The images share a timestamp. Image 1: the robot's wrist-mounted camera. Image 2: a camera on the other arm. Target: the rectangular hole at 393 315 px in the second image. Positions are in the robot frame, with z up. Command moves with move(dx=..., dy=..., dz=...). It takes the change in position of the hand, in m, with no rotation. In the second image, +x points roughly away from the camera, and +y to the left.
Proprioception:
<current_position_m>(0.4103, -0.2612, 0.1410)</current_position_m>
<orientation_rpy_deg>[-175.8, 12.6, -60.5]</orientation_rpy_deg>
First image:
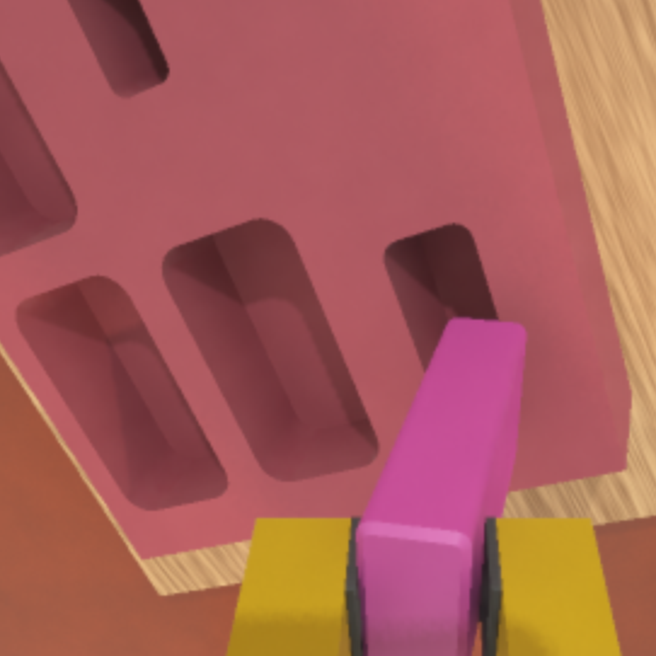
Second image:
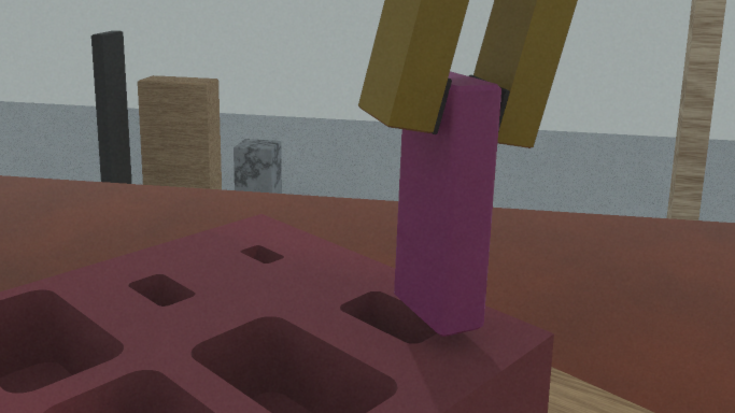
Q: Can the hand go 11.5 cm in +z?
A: move(dx=0.0000, dy=0.0000, dz=0.1150)
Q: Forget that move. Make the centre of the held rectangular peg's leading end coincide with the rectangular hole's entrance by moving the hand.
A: move(dx=0.0067, dy=0.0127, dz=-0.0053)
